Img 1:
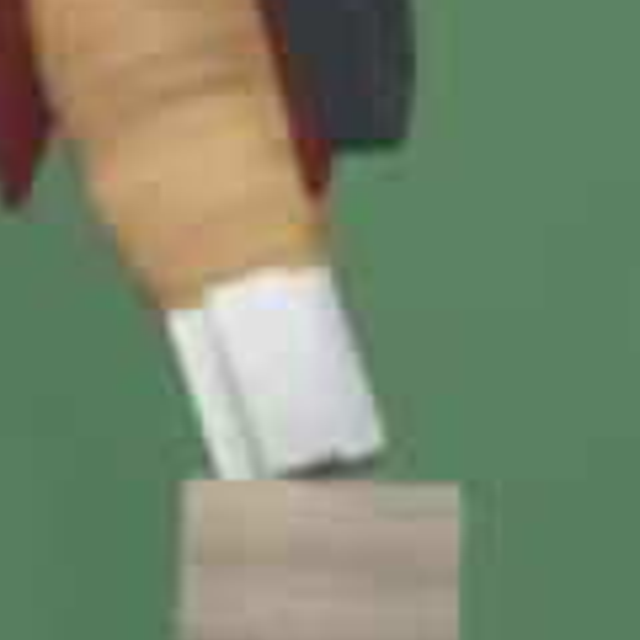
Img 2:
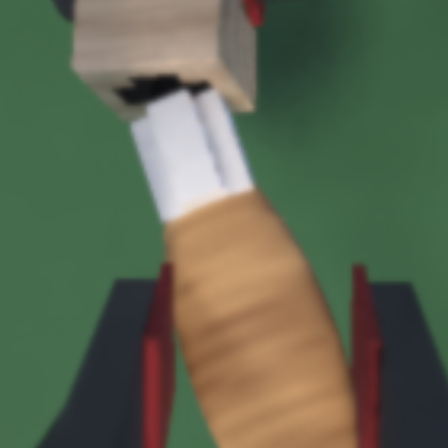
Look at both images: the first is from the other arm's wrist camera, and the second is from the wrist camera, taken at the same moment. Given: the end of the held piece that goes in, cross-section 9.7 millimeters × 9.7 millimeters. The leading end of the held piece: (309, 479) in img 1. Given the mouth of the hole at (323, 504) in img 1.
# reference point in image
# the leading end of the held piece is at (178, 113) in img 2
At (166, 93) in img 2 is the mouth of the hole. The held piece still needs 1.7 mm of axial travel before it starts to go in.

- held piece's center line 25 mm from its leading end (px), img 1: (178, 93)
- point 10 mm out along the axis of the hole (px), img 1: (328, 336)
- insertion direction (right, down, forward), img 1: [-0.02, 0.98, -0.17]
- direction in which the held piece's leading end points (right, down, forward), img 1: [0.32, 0.93, -0.16]
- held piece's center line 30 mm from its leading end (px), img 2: (273, 381)
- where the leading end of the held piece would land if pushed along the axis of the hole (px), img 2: (178, 97)
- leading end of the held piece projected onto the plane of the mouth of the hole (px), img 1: (308, 508)
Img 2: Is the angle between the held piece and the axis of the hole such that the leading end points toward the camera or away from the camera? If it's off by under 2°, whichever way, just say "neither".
away
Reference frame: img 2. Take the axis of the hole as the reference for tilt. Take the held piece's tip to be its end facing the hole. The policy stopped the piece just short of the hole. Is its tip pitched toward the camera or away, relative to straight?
Its tip is pitched away from the camera.
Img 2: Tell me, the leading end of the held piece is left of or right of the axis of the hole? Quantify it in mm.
right, 1 mm
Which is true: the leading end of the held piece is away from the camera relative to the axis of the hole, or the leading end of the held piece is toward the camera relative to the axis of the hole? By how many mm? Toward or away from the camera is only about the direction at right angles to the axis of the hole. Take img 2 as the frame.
away, 1 mm
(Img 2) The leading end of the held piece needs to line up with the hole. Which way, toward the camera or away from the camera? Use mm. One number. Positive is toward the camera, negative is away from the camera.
+1
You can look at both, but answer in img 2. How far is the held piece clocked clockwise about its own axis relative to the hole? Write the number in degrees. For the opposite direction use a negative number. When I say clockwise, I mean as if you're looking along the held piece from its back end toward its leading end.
+1
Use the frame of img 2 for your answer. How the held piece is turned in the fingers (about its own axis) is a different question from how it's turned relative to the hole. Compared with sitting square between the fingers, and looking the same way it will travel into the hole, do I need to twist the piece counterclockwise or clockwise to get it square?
clockwise
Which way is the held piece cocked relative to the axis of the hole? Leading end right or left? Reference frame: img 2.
left
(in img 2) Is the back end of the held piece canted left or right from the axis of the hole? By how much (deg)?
right, 19°
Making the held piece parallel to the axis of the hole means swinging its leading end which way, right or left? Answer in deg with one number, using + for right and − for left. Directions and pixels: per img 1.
-20
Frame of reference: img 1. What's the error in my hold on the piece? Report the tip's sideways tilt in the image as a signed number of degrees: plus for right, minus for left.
20°
